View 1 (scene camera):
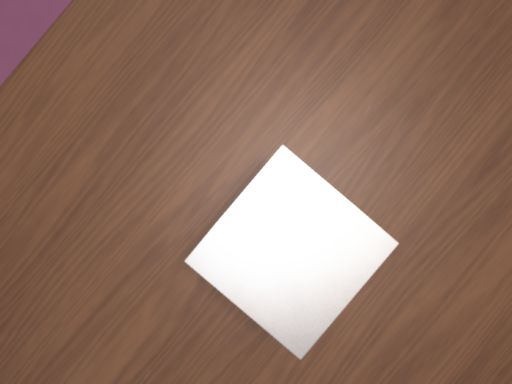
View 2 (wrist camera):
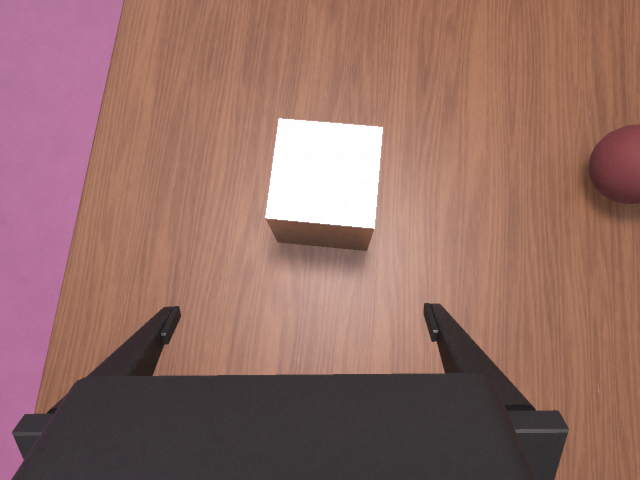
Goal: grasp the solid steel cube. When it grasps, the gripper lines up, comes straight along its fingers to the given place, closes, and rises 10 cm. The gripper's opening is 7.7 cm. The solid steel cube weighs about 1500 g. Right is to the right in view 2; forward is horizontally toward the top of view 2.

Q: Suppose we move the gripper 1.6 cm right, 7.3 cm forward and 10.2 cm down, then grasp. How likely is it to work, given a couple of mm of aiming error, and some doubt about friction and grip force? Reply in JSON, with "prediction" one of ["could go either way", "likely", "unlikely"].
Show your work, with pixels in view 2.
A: Open fingertips: (273, 194) and (412, 192)
Their height above the table: 4.8 cm
Way in: a finger hits the solid steel cube at (270, 207).
Answer: {"prediction": "unlikely"}
